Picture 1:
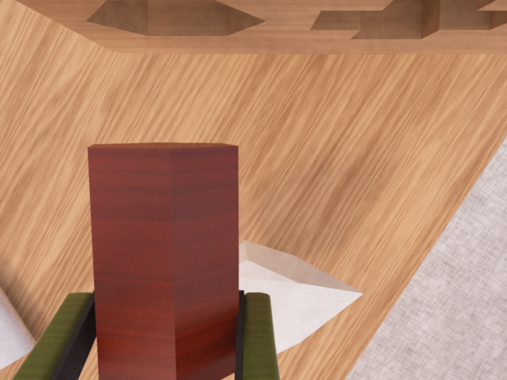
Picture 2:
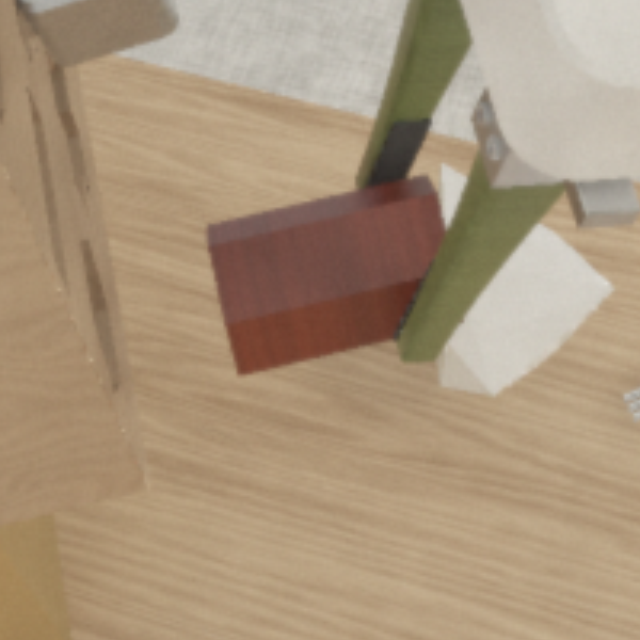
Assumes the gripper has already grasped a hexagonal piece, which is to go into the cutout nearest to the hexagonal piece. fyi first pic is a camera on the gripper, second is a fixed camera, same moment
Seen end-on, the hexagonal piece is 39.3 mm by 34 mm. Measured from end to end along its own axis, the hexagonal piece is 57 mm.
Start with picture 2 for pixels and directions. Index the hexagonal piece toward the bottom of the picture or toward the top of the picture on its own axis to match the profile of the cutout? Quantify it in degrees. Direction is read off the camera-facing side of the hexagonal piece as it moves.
Up, 14 degrees
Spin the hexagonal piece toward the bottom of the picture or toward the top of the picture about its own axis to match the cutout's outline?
Up
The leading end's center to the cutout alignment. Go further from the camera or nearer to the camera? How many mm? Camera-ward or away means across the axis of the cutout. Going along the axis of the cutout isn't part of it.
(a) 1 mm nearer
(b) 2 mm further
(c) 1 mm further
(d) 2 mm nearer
b
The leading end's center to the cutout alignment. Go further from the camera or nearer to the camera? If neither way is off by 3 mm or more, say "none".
none
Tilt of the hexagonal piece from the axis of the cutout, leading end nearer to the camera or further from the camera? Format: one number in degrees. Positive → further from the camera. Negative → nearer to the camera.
0
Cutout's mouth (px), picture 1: (176, 21)
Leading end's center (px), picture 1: (162, 145)
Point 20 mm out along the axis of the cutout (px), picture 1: (178, 105)
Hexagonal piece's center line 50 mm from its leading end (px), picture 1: (167, 335)
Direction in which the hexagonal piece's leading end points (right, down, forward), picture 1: [0.00, -0.99, -0.14]
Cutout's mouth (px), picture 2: (101, 314)
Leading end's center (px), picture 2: (221, 300)
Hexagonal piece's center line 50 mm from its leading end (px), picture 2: (417, 253)
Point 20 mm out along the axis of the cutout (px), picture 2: (180, 295)
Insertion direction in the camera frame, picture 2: [-0.97, 0.22, -0.10]
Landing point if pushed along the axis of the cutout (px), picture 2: (103, 328)
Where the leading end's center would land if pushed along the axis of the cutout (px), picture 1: (159, 21)
